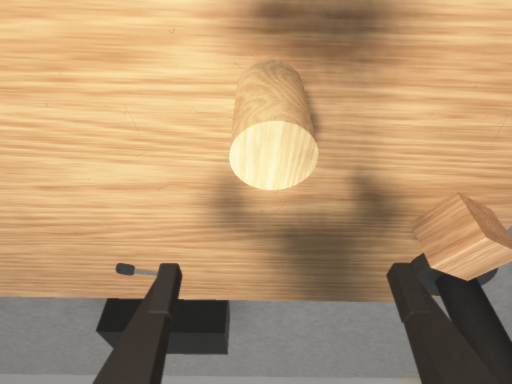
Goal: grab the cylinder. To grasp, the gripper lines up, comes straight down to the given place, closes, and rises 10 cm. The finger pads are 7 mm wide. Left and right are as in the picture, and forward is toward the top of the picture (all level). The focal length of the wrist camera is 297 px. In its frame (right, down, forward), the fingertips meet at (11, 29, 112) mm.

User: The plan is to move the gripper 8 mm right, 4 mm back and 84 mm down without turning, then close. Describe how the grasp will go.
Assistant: It's held firmly, and lifts cleanly.

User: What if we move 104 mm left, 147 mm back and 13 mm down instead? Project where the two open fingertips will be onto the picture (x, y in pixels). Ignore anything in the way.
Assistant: (82, 351) and (184, 352)
